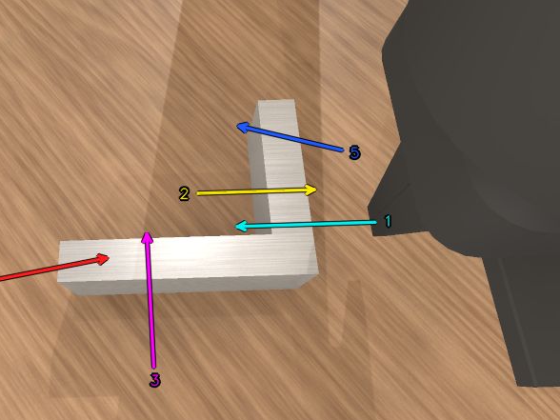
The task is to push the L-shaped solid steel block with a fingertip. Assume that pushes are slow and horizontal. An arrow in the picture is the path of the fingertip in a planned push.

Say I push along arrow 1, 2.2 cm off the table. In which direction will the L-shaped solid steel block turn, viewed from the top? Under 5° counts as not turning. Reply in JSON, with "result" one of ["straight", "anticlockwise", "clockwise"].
{"result": "straight"}
